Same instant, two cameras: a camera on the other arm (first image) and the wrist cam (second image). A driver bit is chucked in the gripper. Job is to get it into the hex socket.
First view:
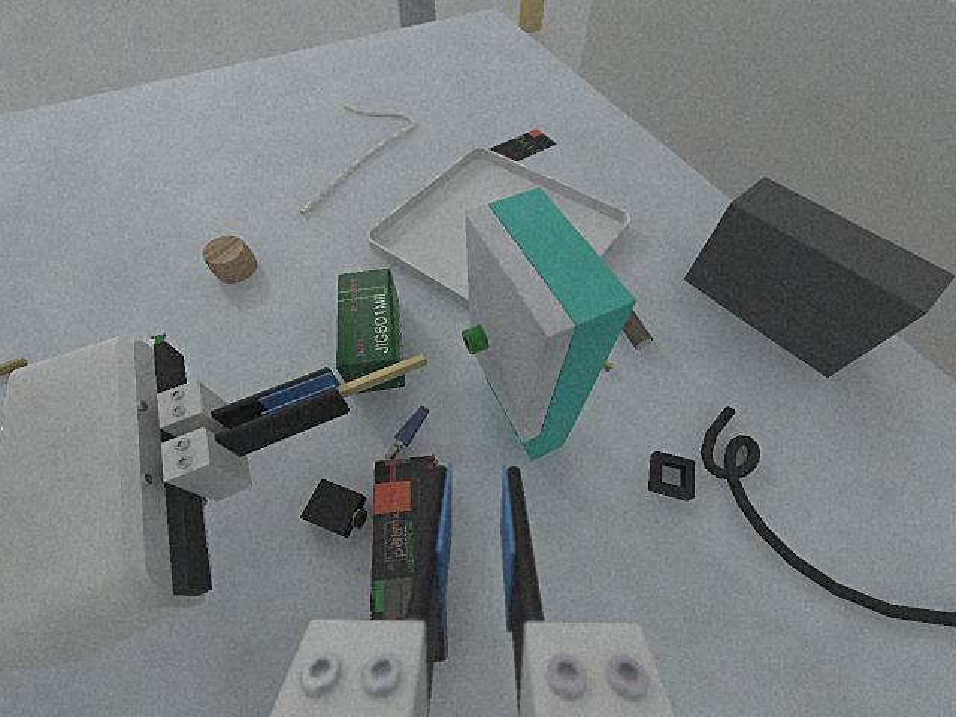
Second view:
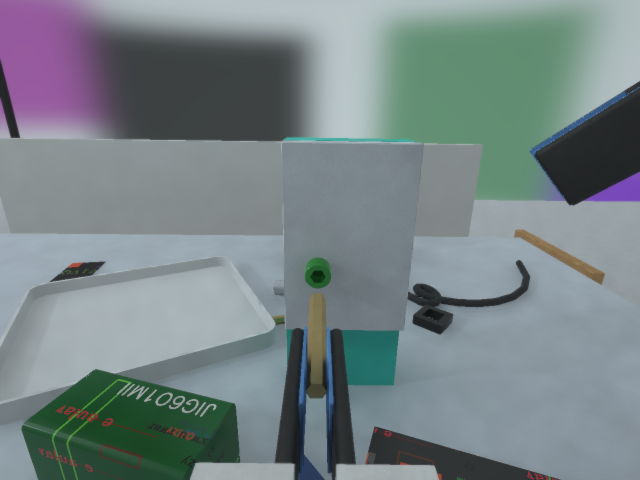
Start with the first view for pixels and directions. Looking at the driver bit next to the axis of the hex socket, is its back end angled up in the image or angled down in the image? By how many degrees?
0°

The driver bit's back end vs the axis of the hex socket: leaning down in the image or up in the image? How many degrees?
0°

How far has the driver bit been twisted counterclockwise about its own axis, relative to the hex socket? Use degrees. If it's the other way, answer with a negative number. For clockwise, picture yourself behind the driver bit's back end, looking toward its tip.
0

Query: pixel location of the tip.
(425, 359)

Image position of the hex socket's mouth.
(466, 342)

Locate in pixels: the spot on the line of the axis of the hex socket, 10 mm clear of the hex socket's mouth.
(448, 349)

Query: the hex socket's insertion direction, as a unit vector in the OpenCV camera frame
[0.90, -0.37, 0.21]

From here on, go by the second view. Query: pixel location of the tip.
(317, 298)

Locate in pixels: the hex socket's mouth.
(317, 276)

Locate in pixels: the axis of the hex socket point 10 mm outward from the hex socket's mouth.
(317, 285)

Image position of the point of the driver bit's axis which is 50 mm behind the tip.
(316, 375)

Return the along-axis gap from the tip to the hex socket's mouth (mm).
22.9 mm

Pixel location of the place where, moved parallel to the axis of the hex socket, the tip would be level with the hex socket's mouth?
(317, 276)

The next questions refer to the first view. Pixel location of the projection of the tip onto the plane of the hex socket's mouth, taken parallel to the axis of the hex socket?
(466, 342)
